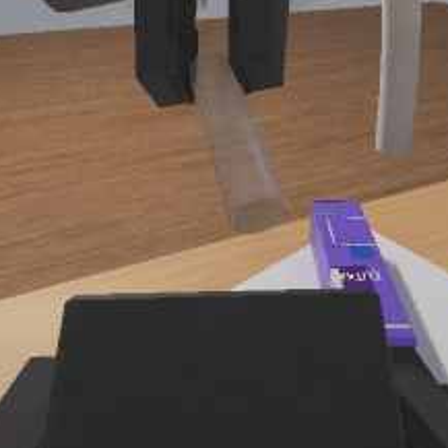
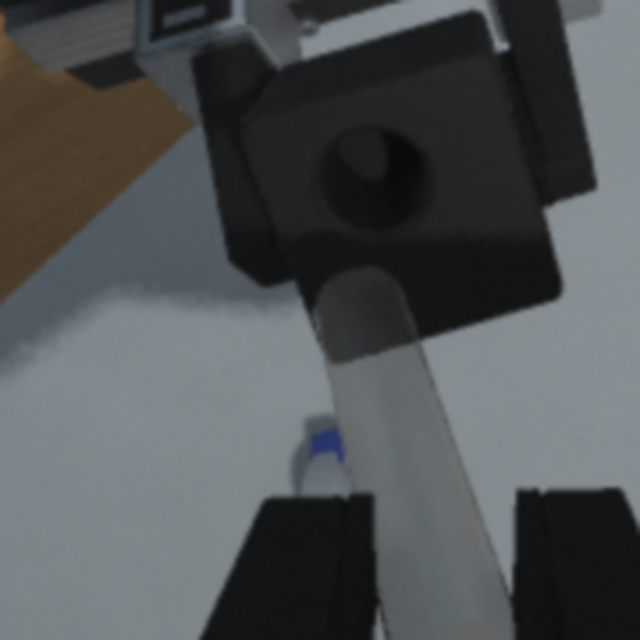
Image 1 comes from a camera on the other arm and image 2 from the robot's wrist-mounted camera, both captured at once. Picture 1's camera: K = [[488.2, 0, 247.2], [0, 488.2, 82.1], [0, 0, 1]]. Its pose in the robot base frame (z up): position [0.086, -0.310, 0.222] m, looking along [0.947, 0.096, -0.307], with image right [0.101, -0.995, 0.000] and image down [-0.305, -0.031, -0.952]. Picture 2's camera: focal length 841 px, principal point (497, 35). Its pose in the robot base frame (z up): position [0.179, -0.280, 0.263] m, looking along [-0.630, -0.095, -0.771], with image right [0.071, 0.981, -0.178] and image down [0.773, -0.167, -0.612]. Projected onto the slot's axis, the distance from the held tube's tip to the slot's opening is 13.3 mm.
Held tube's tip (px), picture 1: (259, 217)
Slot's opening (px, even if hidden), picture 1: (245, 312)
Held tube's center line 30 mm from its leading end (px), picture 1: (216, 87)
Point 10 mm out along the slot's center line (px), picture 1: (243, 225)
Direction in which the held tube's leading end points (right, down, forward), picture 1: [0.25, 0.60, -0.76]
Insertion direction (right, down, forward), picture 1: [0.03, 0.82, -0.57]
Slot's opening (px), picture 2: (373, 184)
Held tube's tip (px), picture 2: (357, 298)
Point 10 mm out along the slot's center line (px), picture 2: (365, 222)
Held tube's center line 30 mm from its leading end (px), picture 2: (439, 586)
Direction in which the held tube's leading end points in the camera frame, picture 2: [-0.34, -0.42, 0.84]
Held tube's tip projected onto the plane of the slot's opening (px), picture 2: (369, 238)
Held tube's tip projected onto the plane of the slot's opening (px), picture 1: (264, 321)

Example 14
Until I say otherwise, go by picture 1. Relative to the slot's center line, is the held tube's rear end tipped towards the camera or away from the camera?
Away

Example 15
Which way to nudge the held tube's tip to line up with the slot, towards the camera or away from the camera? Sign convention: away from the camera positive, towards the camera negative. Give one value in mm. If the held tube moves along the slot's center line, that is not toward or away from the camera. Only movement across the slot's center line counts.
-6.4

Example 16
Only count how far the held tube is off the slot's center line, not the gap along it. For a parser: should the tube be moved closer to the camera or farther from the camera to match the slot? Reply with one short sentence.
It should be moved closer to the camera.

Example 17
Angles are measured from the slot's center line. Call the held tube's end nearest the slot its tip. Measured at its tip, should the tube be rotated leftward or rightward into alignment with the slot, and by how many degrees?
Leftward, 13°

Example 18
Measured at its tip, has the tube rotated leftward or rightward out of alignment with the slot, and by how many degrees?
Rightward, 13°

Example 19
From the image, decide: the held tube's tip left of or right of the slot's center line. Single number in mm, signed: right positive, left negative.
2.2

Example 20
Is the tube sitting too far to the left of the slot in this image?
No

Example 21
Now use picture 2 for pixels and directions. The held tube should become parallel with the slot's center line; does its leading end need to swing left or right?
Right

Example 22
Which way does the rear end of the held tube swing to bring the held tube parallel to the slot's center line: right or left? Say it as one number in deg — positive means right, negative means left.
-19
